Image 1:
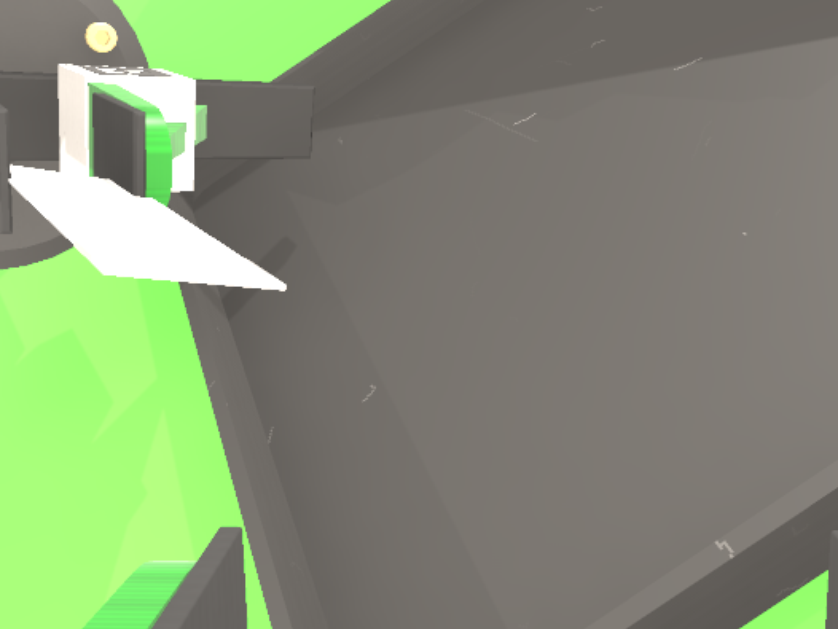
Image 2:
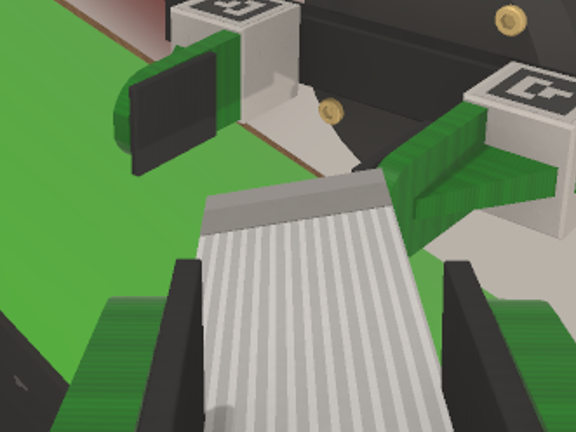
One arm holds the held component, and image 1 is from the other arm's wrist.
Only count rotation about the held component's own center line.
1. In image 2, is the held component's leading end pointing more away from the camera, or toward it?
Away
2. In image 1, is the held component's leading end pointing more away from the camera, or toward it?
Toward
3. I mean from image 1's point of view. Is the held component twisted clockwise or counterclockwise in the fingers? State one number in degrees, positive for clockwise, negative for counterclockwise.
10
